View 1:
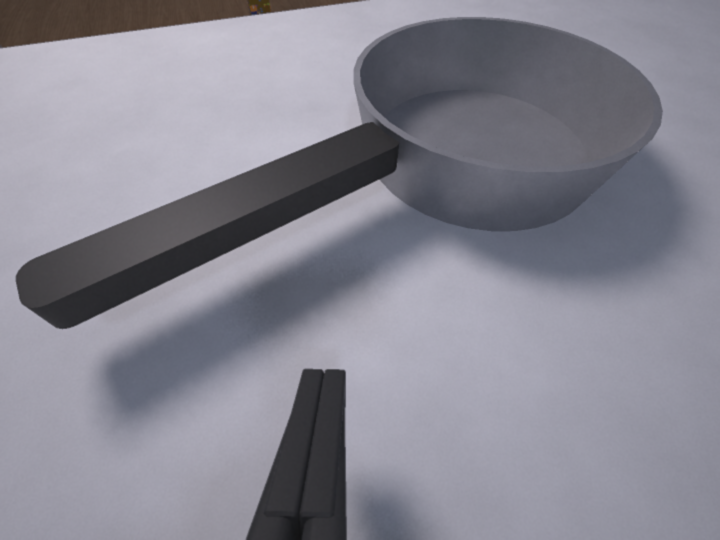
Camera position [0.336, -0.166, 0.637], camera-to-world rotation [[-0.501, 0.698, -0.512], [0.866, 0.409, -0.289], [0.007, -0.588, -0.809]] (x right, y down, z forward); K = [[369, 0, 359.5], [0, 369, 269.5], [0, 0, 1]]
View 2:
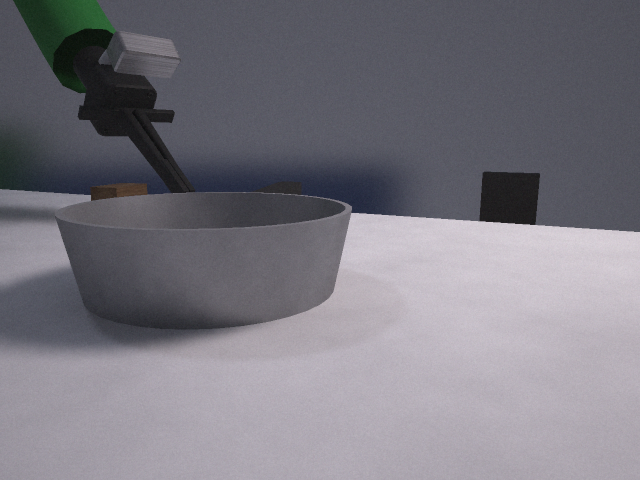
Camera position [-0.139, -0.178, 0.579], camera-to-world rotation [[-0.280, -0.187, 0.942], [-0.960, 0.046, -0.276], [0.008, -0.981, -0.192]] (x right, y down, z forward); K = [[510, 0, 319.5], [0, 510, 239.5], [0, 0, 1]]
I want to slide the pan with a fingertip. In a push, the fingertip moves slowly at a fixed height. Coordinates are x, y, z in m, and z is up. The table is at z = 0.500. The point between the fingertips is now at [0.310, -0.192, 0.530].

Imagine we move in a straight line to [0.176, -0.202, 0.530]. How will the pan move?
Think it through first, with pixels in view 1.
The push goes from [324, 390] to [459, 139].
In view 1, it goes mostly up.
The center of mass is at [470, 133]. Projected to the push's height, it's at [477, 109].
The push's line passes through the center of mass.
Pushing up, through the center of mass, slides it with almost no turn.
Answer: It slides along with almost no turn.

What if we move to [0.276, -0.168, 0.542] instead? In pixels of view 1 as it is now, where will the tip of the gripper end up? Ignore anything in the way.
[452, 315]

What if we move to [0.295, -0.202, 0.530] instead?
[322, 332]
